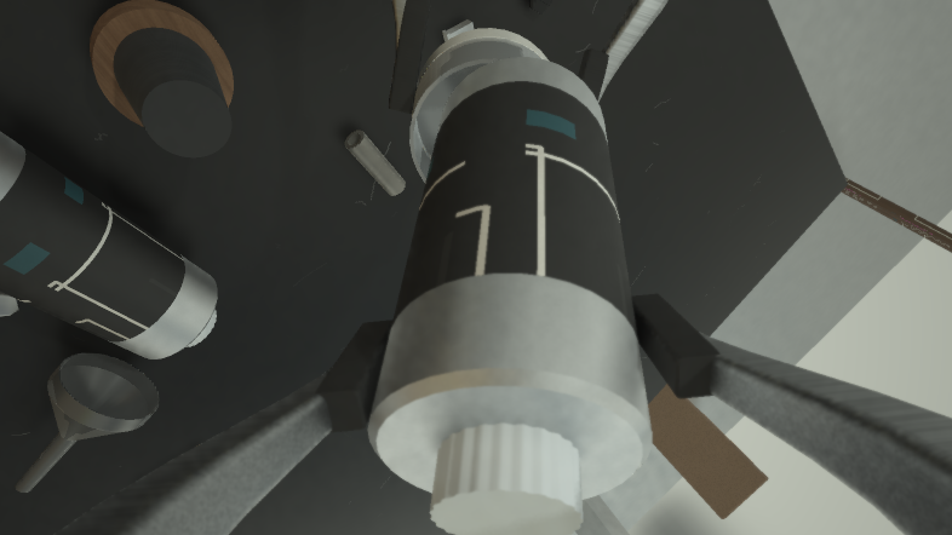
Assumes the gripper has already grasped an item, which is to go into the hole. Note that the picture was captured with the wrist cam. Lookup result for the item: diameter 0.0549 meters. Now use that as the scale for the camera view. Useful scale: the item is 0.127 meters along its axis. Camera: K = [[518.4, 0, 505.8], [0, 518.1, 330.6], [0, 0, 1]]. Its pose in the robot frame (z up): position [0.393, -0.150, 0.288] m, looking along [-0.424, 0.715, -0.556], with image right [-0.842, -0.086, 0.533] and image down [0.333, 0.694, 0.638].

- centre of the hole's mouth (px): [491, 145]
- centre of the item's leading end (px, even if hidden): [521, 139]
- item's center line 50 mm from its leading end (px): [517, 237]
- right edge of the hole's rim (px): [568, 133]
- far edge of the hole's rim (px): [502, 210]
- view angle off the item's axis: 30 deg
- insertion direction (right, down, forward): [-0.06, -0.72, 0.69]
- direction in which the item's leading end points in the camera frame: [0.04, -0.77, 0.63]
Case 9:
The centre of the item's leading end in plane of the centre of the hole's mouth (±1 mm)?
no
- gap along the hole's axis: 15 mm
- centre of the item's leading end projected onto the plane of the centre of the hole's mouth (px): [518, 120]
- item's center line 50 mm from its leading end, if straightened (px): [537, 225]
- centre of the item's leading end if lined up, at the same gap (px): [493, 165]
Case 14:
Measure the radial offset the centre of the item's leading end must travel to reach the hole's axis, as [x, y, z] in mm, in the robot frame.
[7.7, 9.8, -4.2]
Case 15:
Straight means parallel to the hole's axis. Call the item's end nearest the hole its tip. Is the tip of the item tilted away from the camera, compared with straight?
No
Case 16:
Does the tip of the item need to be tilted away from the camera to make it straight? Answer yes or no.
yes
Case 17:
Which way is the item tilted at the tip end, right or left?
Right
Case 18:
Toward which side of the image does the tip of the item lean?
Right
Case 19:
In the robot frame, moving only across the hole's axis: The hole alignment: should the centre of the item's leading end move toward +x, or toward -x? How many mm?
+x, 8 mm
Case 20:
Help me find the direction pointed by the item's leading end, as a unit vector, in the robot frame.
[-0.56, -0.09, -0.82]
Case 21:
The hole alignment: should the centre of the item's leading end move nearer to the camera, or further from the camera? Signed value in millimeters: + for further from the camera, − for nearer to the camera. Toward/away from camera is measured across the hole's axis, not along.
+8
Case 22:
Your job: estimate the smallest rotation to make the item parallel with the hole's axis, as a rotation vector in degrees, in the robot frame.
[4, -6, -2]
